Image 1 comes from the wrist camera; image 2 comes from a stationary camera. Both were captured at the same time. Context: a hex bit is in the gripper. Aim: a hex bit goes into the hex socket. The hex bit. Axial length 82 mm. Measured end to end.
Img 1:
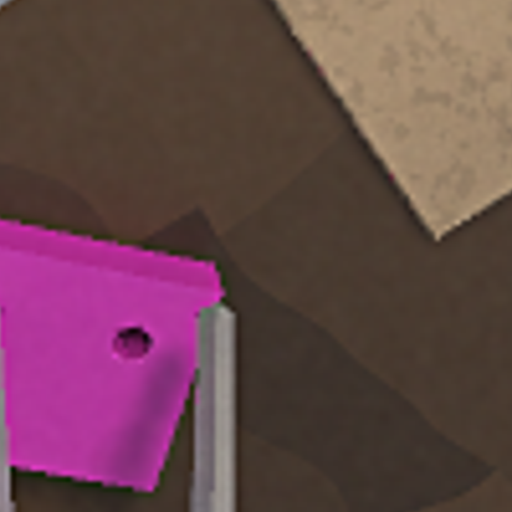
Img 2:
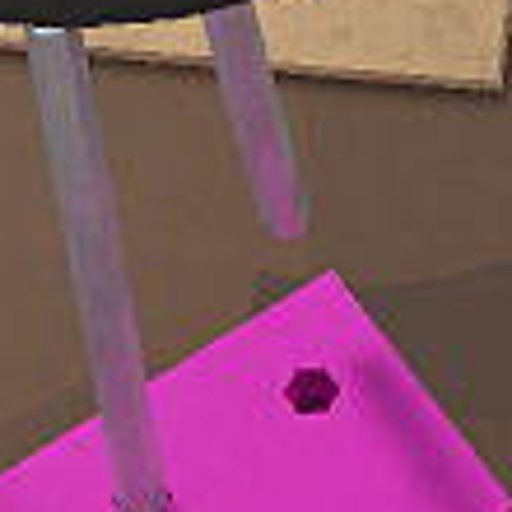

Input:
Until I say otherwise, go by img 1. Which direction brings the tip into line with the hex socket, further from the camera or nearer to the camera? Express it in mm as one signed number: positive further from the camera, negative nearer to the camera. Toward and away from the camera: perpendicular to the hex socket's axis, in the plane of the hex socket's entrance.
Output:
+6.6
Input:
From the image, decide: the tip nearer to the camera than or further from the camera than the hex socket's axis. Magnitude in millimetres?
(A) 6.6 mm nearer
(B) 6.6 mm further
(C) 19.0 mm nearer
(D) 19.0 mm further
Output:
A
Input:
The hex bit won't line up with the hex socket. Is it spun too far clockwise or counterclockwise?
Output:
It's spun 14° too far counterclockwise.
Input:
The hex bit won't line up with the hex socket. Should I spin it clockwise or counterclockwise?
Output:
Spin it 14° clockwise.
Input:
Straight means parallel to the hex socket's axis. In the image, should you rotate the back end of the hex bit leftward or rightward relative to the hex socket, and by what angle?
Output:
Rightward, 9°
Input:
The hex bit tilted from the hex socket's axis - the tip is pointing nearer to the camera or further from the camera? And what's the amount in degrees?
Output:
3 degrees nearer
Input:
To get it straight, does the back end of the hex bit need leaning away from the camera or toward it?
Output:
Toward the camera
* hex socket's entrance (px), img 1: (132, 344)
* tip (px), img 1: (215, 318)
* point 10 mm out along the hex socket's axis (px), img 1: (142, 396)
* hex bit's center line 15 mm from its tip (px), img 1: (214, 412)
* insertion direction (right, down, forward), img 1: [-0.13, -0.30, 0.95]
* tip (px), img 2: (285, 218)
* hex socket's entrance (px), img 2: (312, 390)
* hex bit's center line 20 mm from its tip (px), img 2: (262, 134)
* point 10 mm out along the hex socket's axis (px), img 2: (305, 334)
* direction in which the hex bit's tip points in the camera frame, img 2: [-0.02, 0.28, 0.96]
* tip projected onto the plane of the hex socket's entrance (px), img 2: (292, 270)
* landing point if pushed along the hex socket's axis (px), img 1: (203, 273)
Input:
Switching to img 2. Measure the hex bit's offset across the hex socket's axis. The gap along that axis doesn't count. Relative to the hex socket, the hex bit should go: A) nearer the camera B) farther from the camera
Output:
A
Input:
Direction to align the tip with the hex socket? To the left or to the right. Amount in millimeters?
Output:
0.4 mm right
